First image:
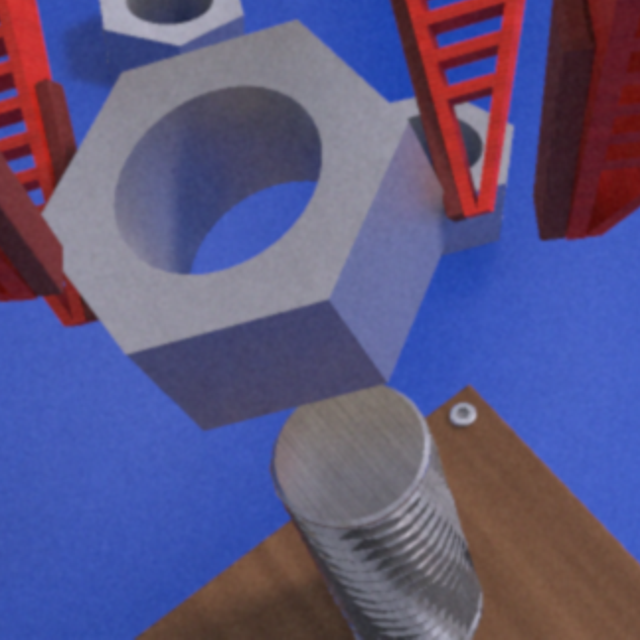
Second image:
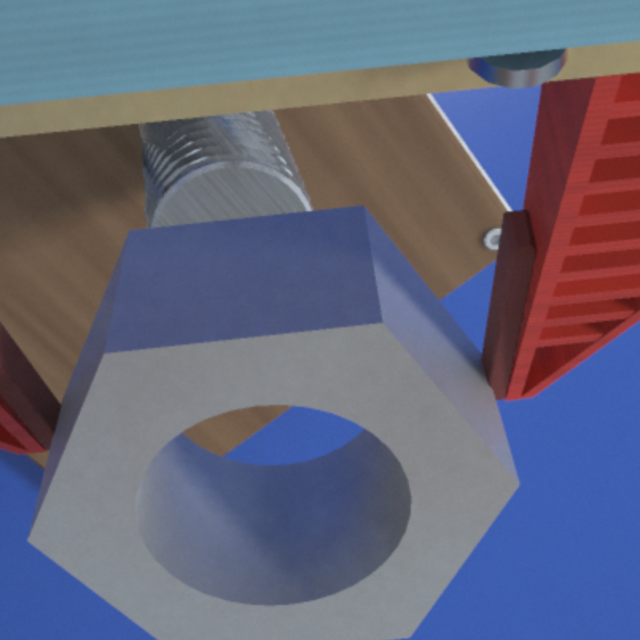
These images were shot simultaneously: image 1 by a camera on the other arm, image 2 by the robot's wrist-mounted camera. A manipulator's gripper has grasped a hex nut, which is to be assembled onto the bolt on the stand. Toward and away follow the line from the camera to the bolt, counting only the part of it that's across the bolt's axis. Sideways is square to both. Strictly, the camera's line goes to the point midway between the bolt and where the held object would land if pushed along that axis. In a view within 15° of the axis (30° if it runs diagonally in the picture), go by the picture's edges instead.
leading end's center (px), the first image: (282, 266)
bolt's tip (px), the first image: (349, 449)
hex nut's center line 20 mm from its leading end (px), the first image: (218, 178)
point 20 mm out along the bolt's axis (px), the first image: (318, 378)
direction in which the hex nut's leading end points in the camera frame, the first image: [0.27, 0.54, 0.80]
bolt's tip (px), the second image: (234, 241)
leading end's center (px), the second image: (273, 377)
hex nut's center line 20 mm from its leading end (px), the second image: (275, 509)
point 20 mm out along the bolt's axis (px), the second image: (250, 309)
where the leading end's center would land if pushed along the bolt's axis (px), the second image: (234, 219)
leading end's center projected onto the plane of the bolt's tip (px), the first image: (350, 428)
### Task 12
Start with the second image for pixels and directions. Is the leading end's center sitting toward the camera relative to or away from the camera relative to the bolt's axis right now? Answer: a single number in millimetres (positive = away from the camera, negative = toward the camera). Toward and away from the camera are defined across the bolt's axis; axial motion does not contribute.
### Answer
-3.2
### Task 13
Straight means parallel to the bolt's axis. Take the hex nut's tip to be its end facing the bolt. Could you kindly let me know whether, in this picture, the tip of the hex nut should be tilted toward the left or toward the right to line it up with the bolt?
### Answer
The tip should be tilted toward the left.
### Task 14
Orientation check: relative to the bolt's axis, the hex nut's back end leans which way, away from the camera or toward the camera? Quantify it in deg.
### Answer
away, 3.2°
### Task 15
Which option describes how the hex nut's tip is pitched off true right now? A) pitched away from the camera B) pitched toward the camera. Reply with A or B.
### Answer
B
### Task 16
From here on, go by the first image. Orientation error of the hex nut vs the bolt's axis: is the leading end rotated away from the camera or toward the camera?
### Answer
away
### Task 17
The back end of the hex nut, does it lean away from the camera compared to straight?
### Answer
No
